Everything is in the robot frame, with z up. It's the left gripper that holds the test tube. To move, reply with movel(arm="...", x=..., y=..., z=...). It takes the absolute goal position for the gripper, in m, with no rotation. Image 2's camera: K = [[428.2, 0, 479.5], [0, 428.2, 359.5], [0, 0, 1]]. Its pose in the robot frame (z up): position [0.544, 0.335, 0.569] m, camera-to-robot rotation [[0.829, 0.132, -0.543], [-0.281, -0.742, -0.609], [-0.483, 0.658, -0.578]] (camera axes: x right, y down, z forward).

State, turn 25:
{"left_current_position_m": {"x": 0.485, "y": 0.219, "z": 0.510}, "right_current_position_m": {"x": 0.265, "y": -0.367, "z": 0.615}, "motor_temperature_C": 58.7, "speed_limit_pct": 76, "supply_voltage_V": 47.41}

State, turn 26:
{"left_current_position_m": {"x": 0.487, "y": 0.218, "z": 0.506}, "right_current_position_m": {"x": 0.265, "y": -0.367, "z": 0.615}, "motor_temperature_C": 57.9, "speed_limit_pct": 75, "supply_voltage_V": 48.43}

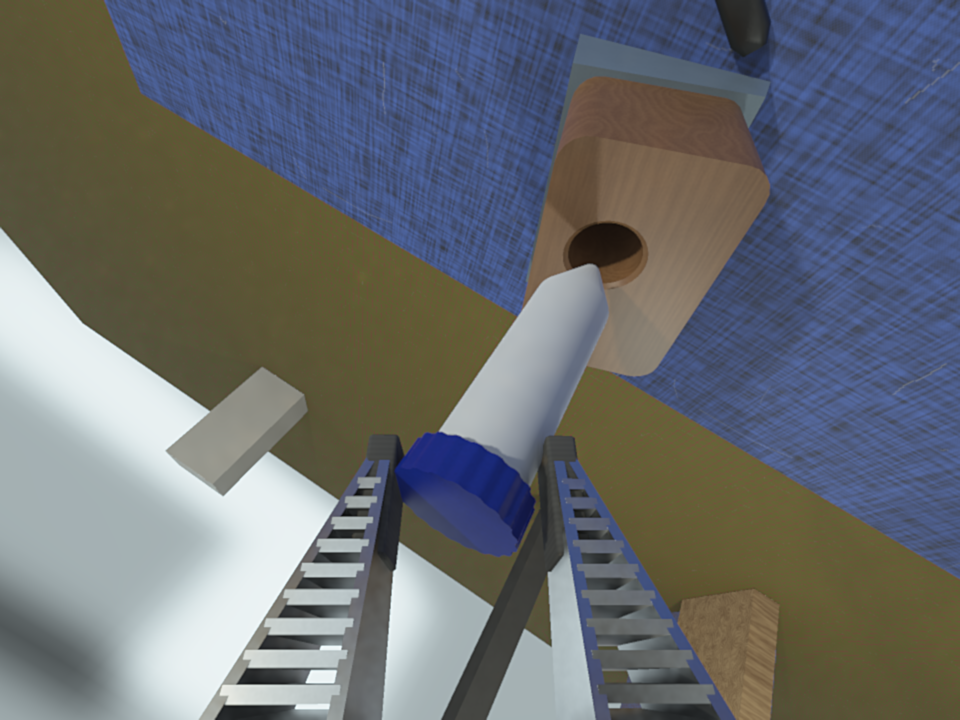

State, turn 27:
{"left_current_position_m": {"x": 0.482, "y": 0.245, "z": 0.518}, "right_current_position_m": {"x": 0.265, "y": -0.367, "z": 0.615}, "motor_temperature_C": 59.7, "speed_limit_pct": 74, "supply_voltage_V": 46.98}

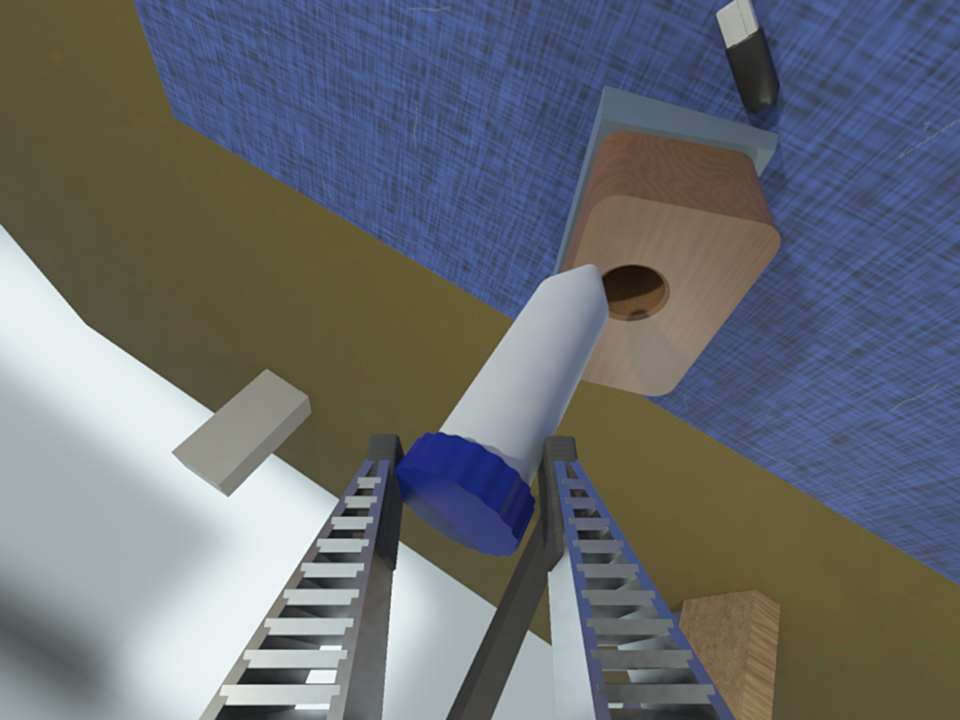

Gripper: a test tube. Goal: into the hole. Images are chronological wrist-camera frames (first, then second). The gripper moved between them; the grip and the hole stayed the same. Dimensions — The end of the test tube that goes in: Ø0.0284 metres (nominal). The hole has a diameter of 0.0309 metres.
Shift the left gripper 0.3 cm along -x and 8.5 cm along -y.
movel(arm="left", x=0.479, y=0.160, z=0.518)
